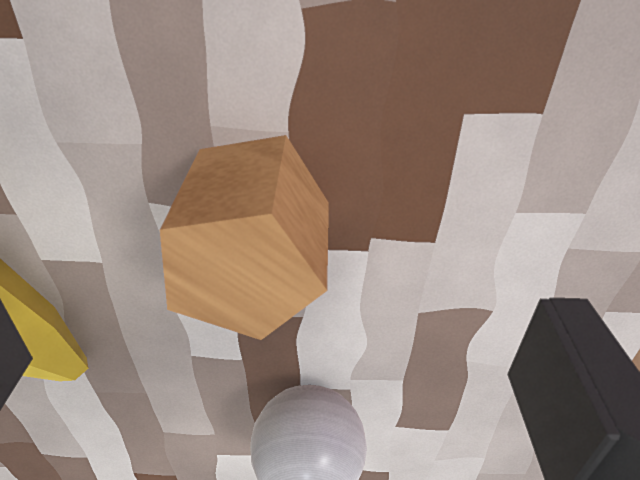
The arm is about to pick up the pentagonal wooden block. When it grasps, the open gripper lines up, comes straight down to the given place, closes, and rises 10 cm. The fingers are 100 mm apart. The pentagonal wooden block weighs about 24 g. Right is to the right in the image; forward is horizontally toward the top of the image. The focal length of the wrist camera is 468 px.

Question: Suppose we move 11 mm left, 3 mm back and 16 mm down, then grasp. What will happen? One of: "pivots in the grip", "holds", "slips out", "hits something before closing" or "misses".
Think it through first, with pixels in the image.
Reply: Open fingertips: [9, 279] and [446, 293]
Their height above the table: 40 mm
Way in: clear.
Between the pads: nothing. They close 2 mm short of it.
Answer: misses

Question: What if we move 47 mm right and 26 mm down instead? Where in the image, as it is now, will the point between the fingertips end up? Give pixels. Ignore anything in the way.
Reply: [475, 251]

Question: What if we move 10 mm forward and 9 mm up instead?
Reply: [257, 332]
